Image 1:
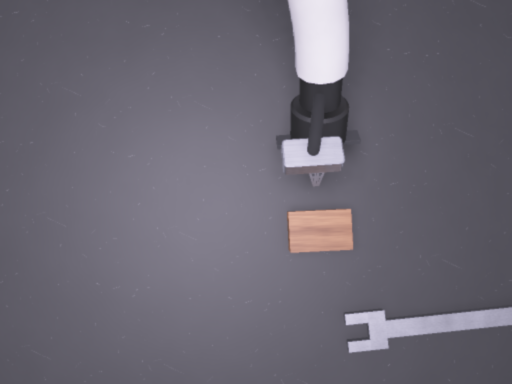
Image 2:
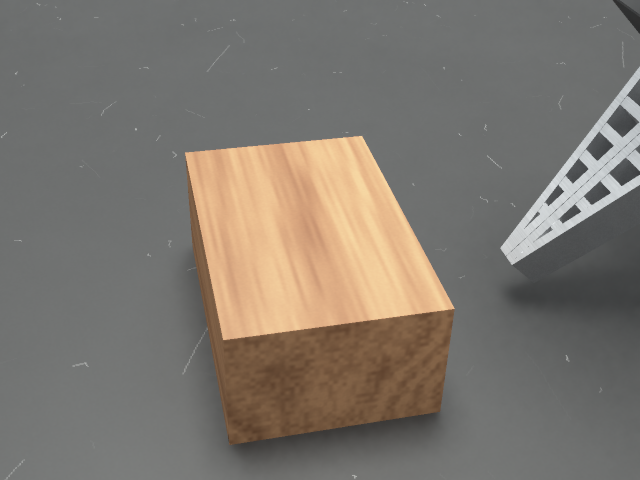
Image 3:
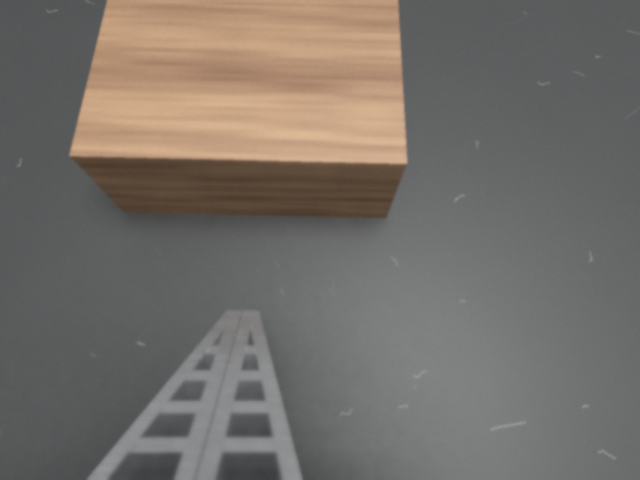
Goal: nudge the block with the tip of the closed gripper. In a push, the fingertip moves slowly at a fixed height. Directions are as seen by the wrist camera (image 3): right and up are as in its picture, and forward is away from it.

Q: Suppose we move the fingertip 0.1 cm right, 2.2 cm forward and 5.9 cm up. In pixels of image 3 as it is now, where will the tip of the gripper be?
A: [257, 129]

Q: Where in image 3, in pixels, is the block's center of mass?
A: [254, 111]

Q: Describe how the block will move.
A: It slides along with almost no turn.

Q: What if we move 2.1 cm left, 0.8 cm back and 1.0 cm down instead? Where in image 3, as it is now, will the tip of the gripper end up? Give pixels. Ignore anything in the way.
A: [155, 375]
